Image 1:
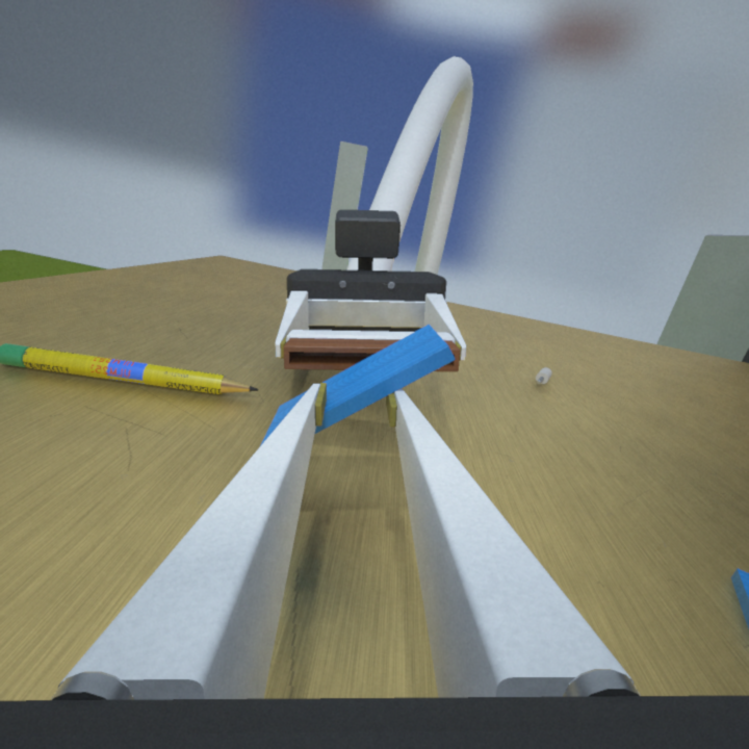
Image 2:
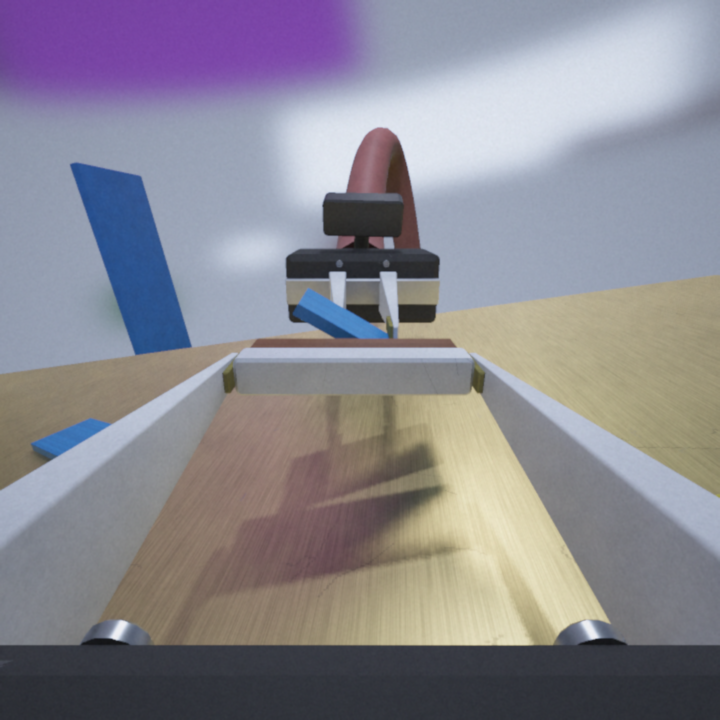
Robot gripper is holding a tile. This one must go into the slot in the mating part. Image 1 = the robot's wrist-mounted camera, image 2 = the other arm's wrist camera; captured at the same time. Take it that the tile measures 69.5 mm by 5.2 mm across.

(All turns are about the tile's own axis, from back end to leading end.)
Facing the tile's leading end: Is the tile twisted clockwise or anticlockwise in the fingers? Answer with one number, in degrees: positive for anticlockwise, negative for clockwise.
-31
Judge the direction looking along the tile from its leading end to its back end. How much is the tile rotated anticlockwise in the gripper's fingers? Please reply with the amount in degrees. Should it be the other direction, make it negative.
-31
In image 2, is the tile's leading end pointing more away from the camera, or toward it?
Toward
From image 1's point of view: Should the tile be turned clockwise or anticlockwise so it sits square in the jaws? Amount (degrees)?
31 degrees clockwise
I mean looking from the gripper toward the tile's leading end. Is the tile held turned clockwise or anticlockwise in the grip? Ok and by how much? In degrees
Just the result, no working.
31 degrees anticlockwise
